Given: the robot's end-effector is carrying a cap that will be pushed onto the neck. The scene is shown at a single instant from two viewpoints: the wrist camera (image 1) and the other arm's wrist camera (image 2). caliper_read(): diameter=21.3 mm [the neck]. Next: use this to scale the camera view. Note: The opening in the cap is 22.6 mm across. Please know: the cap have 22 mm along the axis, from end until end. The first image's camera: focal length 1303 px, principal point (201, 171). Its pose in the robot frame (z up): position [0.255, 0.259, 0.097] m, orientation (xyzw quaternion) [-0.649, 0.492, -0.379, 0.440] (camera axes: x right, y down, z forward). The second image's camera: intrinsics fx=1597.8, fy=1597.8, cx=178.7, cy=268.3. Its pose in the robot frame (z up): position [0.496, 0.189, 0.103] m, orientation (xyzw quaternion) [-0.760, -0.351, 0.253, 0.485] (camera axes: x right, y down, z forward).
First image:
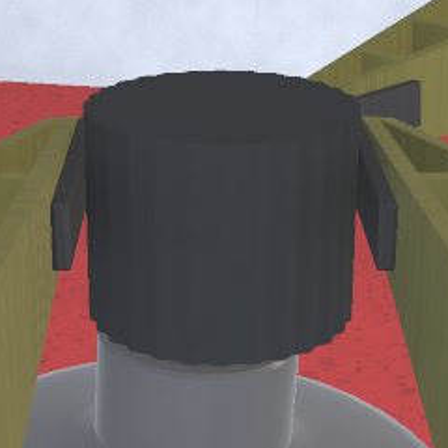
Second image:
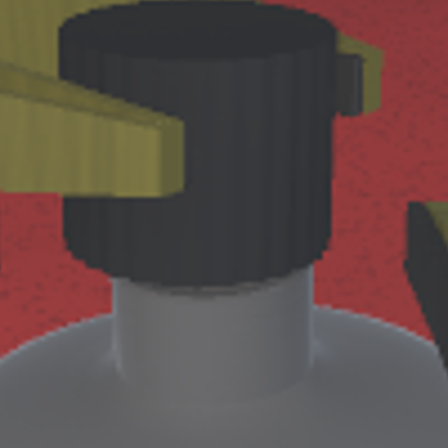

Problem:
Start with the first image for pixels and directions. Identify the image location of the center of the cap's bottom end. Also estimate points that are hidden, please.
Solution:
(220, 306)
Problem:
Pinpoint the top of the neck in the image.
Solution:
(199, 328)
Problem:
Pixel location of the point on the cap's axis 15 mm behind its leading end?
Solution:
(221, 169)
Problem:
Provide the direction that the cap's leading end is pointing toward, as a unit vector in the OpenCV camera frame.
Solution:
[0.00, 0.95, 0.32]
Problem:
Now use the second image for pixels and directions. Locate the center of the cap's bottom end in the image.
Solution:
(196, 237)
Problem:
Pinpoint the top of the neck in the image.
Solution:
(211, 256)
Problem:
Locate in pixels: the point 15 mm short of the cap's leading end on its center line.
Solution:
(197, 95)
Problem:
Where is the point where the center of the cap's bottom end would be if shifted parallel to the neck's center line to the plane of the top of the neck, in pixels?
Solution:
(197, 262)
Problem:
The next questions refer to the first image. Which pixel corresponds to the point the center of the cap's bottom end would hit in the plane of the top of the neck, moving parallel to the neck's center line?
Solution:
(218, 330)
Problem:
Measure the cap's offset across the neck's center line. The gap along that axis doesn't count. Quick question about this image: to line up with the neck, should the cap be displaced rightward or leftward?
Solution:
It should be displaced leftward.
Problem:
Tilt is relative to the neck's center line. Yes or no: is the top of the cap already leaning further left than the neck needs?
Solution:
yes
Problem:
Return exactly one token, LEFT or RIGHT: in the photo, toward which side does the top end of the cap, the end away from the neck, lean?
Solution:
LEFT
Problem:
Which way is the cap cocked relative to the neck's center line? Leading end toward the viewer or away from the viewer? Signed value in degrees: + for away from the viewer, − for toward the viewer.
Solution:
0
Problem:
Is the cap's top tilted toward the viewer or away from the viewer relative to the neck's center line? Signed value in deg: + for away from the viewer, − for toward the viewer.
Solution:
0
